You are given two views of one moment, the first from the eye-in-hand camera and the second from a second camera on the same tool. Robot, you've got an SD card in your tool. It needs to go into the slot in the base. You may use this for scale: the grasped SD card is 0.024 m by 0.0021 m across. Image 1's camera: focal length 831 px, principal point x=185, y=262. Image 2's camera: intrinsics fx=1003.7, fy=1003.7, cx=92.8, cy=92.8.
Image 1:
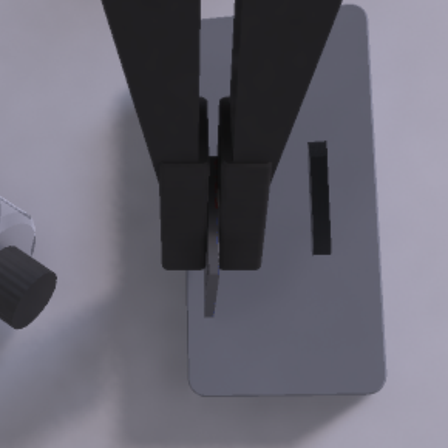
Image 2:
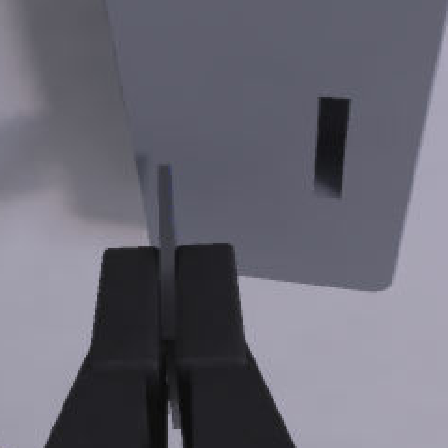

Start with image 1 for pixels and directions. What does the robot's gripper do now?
Swing the SD card's back end 11.2° left and 9.2° toward the bottom of the picture, pivoting on its leading end. Shift the SD card 24.7 mm right and 15.6 mm toward the top of the picture. Then push it straight in.
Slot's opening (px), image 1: x=319, y=197
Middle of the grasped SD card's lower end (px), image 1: x=208, y=265
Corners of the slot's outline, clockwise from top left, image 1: x=307, y=142, x=326, y=140, x=331, y=254, x=311, y=255
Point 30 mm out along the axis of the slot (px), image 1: x=313, y=162
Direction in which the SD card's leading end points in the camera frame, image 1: [0.00, 0.31, 0.95]
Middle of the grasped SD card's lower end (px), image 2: x=169, y=213
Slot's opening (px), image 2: x=330, y=150
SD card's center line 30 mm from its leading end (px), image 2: x=174, y=375
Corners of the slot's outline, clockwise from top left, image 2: x=318, y=96, x=350, y=98, x=340, y=198, x=312, y=195
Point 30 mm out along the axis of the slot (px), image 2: x=315, y=336
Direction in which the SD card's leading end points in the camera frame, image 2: [0.03, -0.68, 0.73]
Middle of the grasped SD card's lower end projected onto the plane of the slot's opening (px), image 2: x=174, y=188
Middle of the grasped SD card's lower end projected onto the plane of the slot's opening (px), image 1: x=212, y=268
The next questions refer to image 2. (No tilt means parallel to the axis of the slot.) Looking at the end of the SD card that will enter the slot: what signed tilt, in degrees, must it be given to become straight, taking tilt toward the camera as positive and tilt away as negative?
10.2°
